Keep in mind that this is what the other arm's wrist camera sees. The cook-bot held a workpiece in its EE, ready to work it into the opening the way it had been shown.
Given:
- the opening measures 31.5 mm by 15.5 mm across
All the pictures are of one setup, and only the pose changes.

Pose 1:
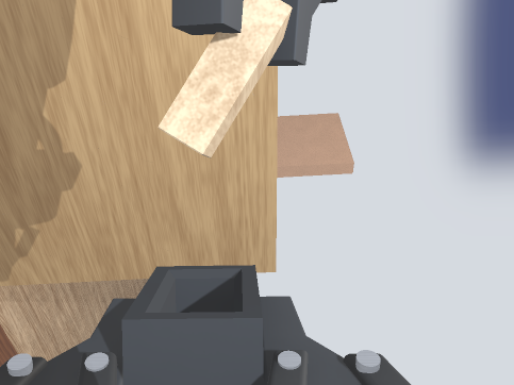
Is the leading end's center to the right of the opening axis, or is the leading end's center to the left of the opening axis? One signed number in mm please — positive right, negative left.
-2.5
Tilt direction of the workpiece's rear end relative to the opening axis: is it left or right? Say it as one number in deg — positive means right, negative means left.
+32
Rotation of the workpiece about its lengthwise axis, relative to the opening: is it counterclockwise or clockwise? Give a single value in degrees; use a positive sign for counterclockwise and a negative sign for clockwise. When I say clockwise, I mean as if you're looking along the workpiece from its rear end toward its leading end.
-1
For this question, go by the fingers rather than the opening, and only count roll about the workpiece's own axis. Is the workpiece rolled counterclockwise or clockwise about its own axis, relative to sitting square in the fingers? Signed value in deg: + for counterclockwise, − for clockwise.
+25
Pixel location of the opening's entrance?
[200, 287]
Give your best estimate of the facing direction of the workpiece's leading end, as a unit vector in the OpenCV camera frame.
[-0.52, 0.85, -0.02]
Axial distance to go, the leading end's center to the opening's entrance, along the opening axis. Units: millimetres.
33.3 mm

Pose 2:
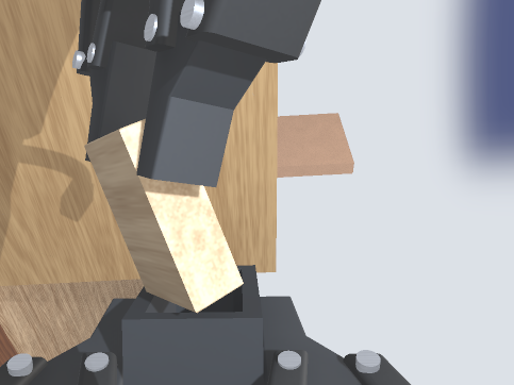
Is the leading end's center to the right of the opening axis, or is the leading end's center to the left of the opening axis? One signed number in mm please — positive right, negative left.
-2.0
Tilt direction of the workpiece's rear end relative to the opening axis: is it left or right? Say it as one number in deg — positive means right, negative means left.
-21
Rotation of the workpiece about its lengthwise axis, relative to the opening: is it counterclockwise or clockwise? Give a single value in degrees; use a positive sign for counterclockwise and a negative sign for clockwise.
+30
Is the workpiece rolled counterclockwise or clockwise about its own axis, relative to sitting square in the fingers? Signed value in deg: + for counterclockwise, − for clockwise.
+2
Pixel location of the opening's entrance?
[200, 287]
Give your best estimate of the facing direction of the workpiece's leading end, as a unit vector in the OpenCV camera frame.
[0.37, 0.92, 0.09]
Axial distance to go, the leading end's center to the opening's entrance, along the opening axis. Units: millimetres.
3.3 mm

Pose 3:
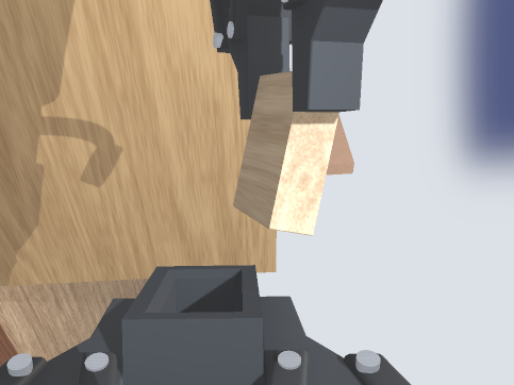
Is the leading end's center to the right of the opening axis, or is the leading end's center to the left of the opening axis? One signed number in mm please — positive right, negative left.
+16.9
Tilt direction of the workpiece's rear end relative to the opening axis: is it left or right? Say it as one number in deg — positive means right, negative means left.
+13
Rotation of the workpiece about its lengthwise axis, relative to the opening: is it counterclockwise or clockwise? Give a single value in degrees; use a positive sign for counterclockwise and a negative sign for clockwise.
+18
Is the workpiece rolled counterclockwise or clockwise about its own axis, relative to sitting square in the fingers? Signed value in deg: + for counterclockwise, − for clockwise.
0
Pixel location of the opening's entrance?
[200, 287]
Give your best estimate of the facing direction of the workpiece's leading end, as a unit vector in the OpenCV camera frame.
[-0.20, 0.98, 0.02]
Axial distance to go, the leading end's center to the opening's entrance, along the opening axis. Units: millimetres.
14.2 mm

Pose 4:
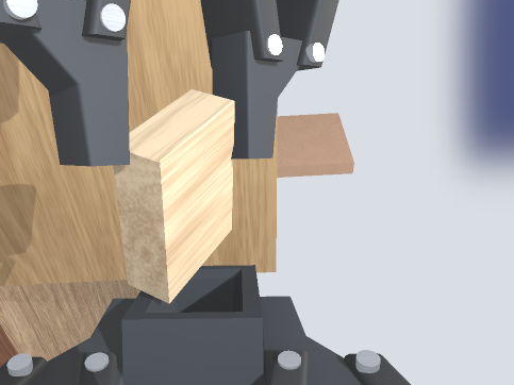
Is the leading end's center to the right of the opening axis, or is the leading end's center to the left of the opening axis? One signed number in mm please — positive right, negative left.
-3.8
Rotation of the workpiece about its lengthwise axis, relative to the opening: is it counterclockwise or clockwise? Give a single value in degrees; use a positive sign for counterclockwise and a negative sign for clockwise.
-28
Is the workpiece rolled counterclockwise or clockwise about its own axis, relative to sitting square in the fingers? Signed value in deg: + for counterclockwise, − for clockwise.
+23
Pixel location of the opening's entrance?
[200, 287]
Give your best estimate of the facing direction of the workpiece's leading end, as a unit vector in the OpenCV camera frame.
[-0.02, 0.84, 0.54]
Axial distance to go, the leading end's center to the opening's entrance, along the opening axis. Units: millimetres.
7.5 mm

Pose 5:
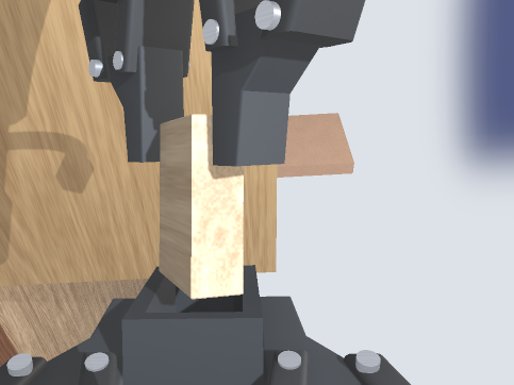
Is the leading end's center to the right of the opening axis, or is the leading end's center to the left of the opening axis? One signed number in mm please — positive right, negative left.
-0.6
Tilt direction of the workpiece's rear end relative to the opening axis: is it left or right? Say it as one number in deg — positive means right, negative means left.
+1
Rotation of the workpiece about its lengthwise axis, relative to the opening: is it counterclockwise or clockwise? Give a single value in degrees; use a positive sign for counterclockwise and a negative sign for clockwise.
+22
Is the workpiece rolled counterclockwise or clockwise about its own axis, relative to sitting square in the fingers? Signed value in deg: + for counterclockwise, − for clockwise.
-17
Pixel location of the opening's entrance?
[200, 287]
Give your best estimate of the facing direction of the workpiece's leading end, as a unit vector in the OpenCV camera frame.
[0.00, 1.00, -0.03]
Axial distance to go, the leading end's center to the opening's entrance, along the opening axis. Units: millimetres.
2.8 mm
